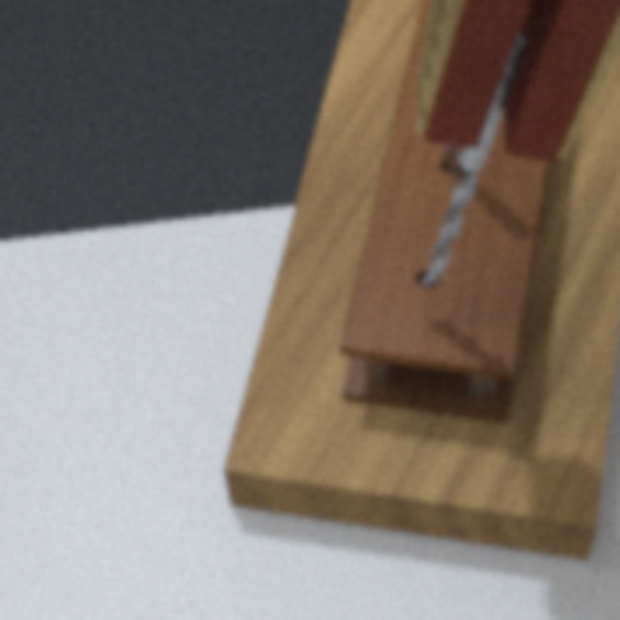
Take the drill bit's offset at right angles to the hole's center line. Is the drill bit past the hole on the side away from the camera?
No
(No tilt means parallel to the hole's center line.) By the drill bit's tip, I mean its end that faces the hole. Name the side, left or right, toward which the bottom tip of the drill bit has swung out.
left
